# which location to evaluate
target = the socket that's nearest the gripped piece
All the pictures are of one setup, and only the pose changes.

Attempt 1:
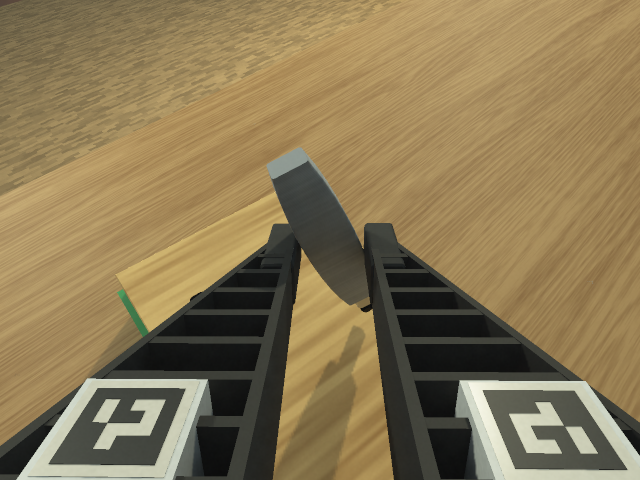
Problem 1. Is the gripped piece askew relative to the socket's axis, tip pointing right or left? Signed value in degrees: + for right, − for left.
18
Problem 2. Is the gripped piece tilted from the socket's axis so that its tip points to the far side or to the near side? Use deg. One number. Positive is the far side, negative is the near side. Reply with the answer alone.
6
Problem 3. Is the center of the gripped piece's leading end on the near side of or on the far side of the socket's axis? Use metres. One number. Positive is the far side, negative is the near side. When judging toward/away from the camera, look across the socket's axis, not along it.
-0.001
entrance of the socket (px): x=368, y=305
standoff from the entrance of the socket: 0.004 m

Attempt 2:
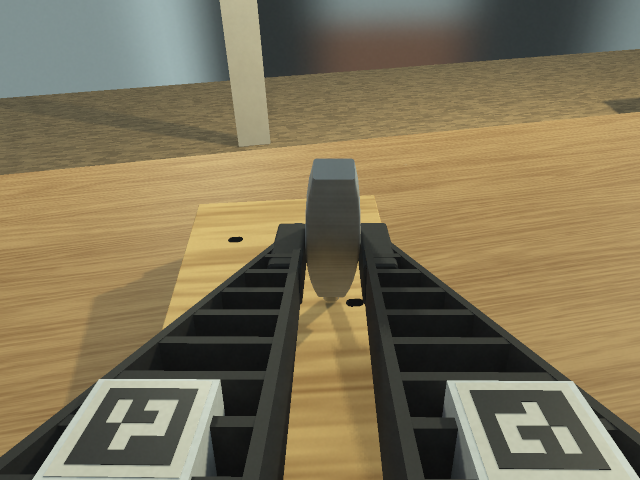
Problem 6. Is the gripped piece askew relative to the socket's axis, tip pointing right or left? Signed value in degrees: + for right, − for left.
-2
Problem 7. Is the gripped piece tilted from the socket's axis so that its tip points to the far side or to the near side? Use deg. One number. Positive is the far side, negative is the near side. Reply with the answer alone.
21
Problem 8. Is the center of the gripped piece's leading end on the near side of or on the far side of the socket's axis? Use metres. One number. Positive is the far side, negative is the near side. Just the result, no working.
0.002
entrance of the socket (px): x=354, y=302
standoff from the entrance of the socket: 0.001 m

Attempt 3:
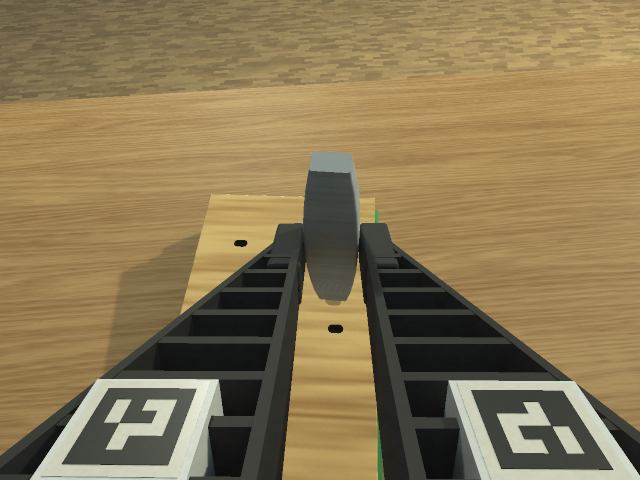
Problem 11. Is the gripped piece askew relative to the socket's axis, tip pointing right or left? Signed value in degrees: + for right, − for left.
0
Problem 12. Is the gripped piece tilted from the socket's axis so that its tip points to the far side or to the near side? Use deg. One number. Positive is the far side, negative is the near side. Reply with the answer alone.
0
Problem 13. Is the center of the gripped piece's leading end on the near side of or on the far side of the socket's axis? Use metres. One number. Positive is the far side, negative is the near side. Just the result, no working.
-0.003
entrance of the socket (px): x=335, y=328
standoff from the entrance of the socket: 0.030 m

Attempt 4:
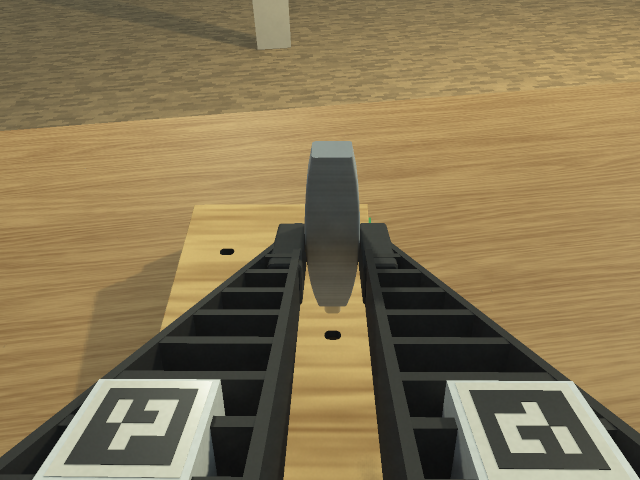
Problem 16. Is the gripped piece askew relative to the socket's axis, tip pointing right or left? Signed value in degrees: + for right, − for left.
0
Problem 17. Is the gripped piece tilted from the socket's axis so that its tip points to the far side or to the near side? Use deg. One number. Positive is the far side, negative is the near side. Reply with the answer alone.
0
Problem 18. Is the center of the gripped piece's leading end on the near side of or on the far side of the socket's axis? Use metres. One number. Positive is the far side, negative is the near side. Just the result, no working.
0.000
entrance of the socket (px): x=332, y=335
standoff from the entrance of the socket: 0.017 m

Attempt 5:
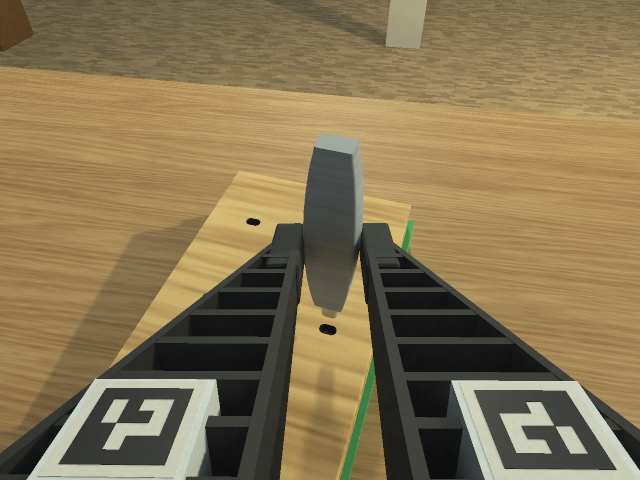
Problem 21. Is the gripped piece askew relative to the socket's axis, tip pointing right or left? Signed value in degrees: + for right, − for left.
-2
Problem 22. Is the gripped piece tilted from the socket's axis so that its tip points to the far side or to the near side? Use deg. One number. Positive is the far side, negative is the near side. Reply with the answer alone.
-3
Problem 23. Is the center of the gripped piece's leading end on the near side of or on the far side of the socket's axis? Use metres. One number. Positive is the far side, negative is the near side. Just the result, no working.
0.002
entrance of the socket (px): x=327, y=329
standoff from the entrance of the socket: 0.006 m

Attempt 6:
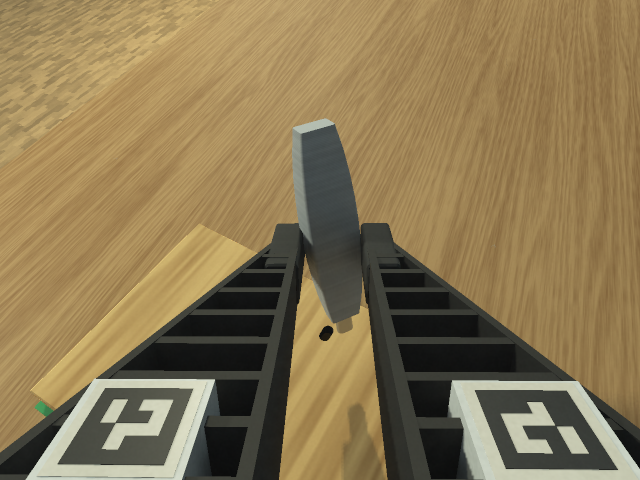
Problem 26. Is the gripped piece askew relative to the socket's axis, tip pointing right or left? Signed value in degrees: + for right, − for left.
13
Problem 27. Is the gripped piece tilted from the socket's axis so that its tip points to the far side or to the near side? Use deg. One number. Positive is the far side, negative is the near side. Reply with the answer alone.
-17
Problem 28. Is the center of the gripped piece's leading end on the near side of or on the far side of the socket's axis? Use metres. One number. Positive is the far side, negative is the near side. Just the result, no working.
-0.003
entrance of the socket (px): x=326, y=333
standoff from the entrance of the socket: 0.010 m

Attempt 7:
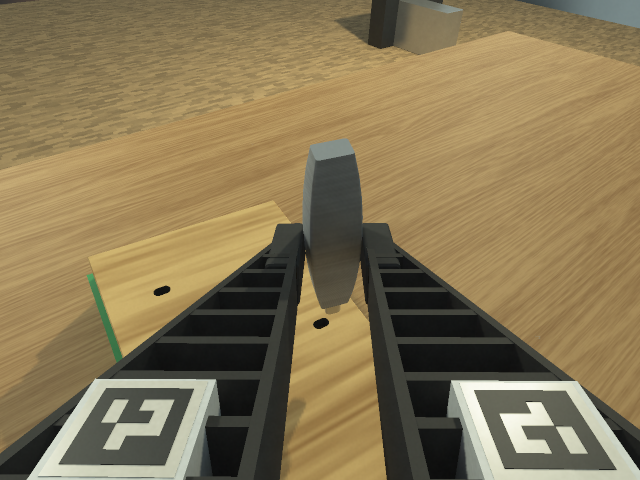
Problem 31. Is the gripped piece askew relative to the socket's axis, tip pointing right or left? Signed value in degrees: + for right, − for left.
6
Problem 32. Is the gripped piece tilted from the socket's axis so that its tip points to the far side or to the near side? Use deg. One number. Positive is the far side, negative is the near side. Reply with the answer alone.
5
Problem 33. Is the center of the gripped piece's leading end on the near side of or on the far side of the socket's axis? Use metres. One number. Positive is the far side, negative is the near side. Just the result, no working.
-0.003
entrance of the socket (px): x=321, y=323
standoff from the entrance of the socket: 0.013 m

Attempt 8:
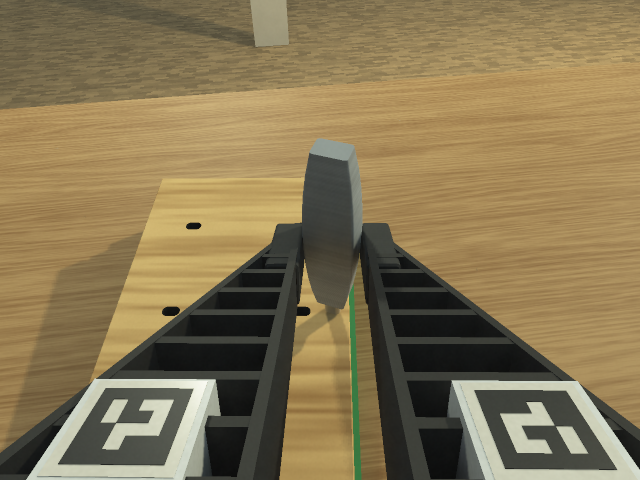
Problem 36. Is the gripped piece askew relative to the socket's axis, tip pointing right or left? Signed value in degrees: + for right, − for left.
0
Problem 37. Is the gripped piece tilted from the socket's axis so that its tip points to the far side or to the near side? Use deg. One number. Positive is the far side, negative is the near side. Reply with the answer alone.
0
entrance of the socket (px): x=301, y=311
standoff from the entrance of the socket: 0.001 m
